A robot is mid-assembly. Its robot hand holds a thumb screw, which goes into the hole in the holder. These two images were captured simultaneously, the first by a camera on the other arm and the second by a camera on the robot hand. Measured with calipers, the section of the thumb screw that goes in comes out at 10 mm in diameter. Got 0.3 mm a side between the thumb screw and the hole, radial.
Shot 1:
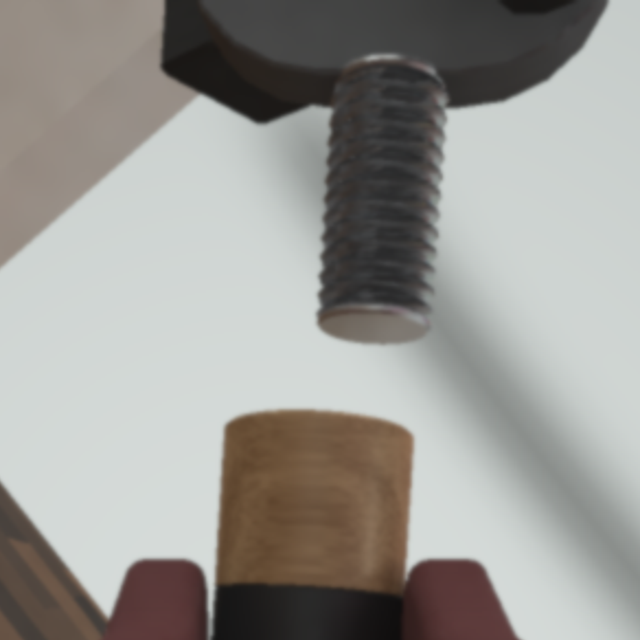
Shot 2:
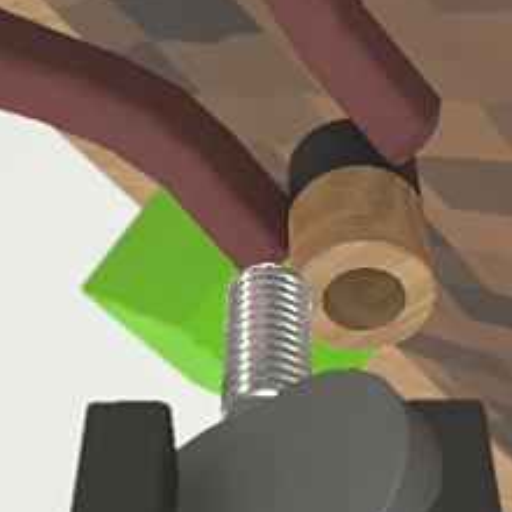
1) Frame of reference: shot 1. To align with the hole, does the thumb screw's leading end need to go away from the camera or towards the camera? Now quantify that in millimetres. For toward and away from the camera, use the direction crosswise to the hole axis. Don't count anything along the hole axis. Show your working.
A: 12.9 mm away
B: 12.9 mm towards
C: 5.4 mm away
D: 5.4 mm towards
Shot 1: leading end at (373, 329), hole at (319, 430)
Shot 2: leading end at (268, 293), hole at (364, 300)
Let g be the gap along the axis, d the offset away from shot 1's camera, and s the offset to the right in shot 1
s ≈ 4.3 mm
In shot 1 it looks 8.5 mm out along the axis: 0.98 g - 0.21 d = 8.5
In shot 2 it looks -1.9 mm out along the axis: 0.67 g + 0.6 d + 0.43 s = -1.9
Solving: g = 5.9 mm, d = -12.9 mm
Answer: A

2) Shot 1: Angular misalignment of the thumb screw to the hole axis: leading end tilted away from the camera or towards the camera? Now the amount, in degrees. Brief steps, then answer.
Leading end at (373, 329)
20 mm back along its center line: (390, 89)
If it were straight, that would be at (388, 91)
The difference has a component of 1.5 px towards the camera
At about 6.09 px/mm, that's 1.5 / 6.09 = 0.2 mm
Its rear end leans asin(0.2 / 20) = 1° that way, so its leading end points away from the camera
Answer: 1° away
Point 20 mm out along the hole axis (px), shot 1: (332, 220)
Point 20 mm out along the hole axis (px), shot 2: (375, 419)
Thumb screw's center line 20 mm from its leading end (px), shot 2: (267, 420)
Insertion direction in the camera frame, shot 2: [-0.03, -0.73, 0.68]
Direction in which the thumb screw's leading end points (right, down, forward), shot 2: [-0.02, -0.73, 0.69]
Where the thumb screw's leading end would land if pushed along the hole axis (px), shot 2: (267, 259)
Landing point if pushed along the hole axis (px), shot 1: (368, 400)

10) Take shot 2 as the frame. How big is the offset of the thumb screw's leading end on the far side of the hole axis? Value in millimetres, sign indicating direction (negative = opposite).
-7.4

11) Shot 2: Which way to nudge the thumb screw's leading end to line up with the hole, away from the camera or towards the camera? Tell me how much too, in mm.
7.4 mm away

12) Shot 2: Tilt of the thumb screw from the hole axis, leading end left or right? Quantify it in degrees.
1° right
